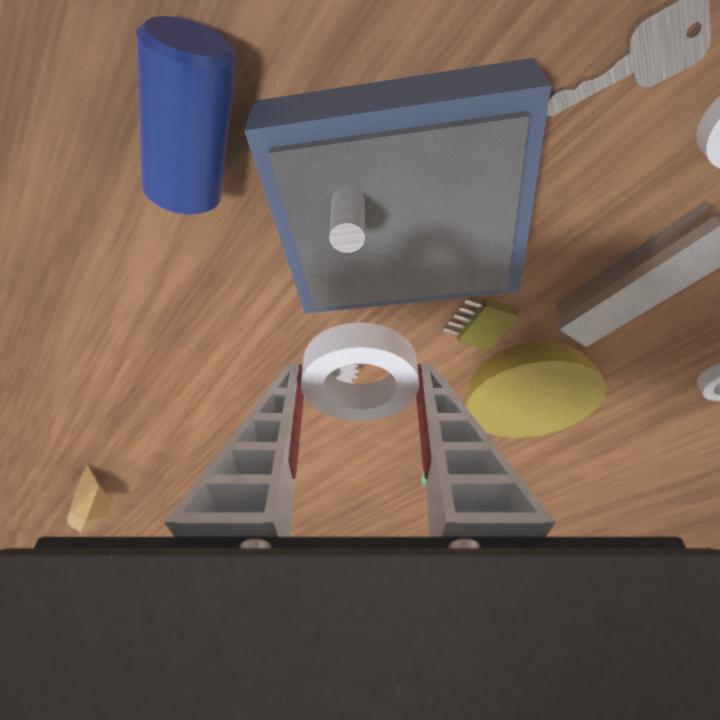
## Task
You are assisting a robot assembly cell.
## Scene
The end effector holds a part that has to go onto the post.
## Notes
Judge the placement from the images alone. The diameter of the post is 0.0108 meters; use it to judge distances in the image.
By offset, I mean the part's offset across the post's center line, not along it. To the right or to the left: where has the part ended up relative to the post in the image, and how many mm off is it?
To the right, 4 mm

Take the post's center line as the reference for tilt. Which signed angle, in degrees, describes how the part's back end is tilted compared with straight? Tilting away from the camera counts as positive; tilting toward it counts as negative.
-2.2°

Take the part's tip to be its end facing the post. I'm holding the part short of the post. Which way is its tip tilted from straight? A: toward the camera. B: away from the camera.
B

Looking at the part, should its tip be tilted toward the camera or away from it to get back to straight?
toward

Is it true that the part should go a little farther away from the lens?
No

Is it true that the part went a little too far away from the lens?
Yes

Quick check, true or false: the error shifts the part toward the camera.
False
